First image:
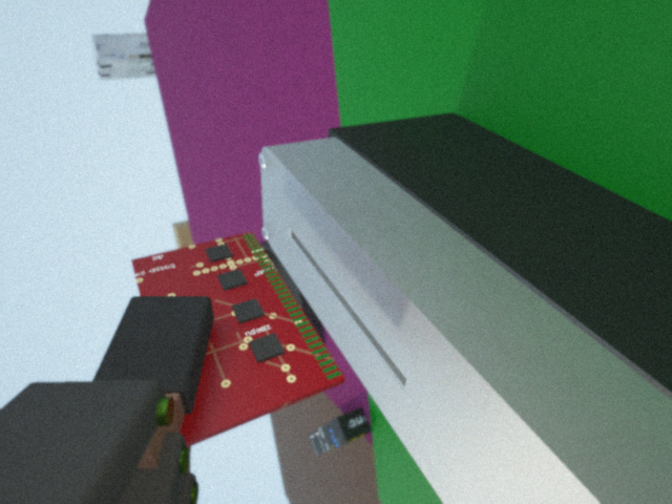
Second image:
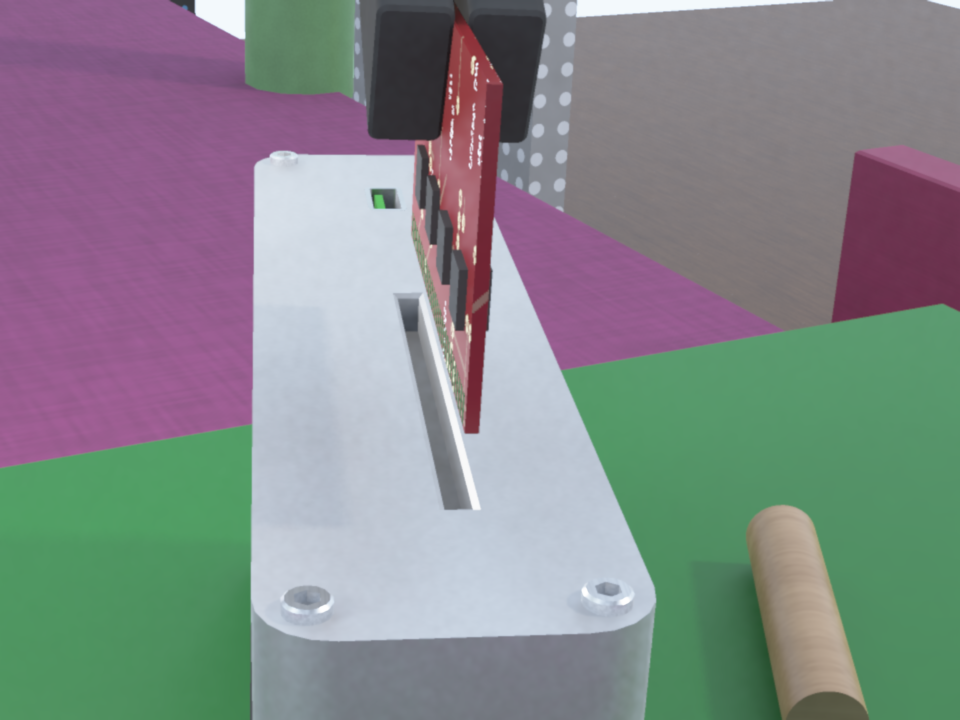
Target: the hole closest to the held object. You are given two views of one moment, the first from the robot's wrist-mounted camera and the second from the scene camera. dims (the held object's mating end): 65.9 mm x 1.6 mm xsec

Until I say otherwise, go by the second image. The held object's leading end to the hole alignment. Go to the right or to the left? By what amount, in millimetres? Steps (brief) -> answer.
Leading end at (439, 320), hole at (430, 385)
Gap along the axis ≈ 11.5 mm
Pushed straight in, it lands at (436, 403)
Its miss has a component of 7.2 px to the right
Scale that way ≈ 7.73 px/mm
Offset = 7.2 / 7.73 = 0.9 mm
=> Left, 0.9 mm

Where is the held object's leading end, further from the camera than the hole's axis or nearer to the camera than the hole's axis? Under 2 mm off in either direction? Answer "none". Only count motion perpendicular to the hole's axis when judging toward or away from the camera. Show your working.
The second image: leading end at (439, 320), hole at (430, 385)
The first image: leading end at (290, 293), hole at (335, 294)
Let g be the gap along the axis, d the offset away from the second image's camera, and s the offset to the right in the second image
s ≈ 0.9 mm
In the second image it looks 8.1 mm out along the axis: 0.92 g + 0.4 d = 8.1
In the first image it looks -4.1 mm across the axis (down is positive): 0.8 d + 0.61 s = -4.1
Solving: g = 11.3 mm, d = -5.8 mm
=> Nearer

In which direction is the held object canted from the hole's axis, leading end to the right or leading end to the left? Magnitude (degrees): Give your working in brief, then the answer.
Leading end at (439, 320)
30 mm back along its center line: (453, 83)
If it were straight, that would be at (448, 83)
The difference has a component of 4.4 px to the right
At about 8.5 px/mm, that's 4.4 / 8.5 = 0.5 mm
Its back end leans asin(0.5 / 30) = 1° that way, so its leading end points to the left
=> Left, 1 deg

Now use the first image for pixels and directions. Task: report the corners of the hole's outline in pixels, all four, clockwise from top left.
(289, 229), (404, 379), (402, 387), (289, 237)

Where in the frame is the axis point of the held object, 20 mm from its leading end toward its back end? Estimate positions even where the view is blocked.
(220, 314)

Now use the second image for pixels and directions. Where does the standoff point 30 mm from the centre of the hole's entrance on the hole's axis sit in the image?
(438, 163)

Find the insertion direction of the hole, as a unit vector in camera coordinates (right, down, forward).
[-0.04, 0.92, 0.39]

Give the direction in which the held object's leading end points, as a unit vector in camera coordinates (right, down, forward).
[-0.06, 0.92, 0.39]

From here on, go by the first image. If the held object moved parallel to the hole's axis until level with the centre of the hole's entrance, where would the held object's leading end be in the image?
(326, 282)

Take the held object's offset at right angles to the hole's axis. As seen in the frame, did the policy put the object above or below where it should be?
Above

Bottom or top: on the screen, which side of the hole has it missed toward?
top

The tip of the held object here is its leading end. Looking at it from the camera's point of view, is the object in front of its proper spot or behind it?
behind

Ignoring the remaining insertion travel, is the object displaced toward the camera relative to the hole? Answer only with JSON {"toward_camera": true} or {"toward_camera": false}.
{"toward_camera": false}
